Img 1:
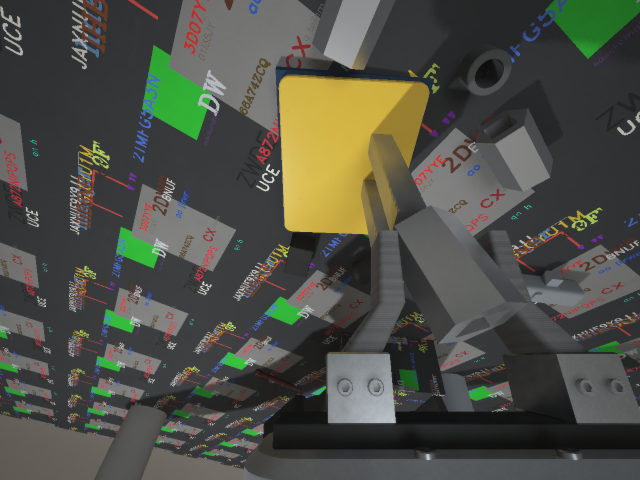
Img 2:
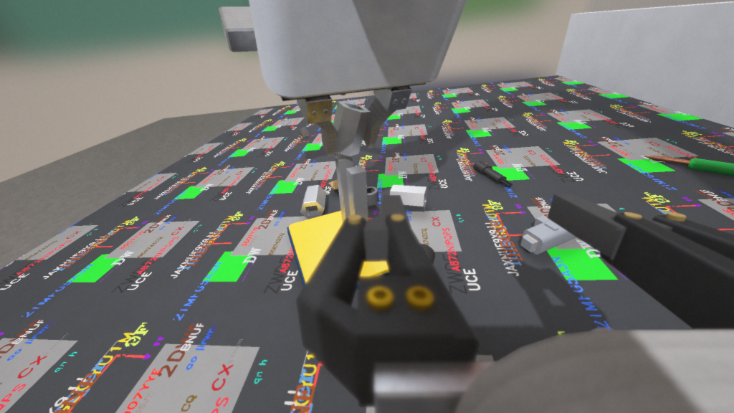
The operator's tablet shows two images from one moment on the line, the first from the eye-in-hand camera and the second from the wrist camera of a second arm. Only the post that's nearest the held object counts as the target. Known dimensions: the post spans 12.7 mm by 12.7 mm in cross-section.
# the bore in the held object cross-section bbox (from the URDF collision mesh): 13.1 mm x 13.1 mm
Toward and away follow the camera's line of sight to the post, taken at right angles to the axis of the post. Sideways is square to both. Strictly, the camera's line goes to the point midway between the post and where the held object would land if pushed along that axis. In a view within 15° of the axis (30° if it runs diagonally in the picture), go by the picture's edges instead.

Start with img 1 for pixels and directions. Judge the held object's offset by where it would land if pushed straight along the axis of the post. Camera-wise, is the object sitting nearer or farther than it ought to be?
nearer
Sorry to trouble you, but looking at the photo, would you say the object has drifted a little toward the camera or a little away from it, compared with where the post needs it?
toward
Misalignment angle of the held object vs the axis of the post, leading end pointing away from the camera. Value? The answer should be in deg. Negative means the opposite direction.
-15
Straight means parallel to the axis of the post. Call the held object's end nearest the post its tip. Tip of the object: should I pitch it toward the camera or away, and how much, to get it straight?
Away, 15°
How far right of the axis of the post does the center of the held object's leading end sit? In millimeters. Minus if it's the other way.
2
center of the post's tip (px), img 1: [409, 224]
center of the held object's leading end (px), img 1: [418, 231]
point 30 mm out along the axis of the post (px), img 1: [432, 284]
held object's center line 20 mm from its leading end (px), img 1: [448, 275]
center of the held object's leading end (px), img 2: [343, 149]
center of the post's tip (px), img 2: [343, 157]
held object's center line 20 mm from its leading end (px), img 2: [349, 127]
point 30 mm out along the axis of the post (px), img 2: [340, 123]
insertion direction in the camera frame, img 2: [0.04, 0.85, 0.53]
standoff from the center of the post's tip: 6 mm
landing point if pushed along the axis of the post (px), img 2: [344, 156]
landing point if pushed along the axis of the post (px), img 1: [414, 221]
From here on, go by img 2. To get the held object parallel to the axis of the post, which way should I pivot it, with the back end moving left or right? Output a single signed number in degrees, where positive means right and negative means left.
-18
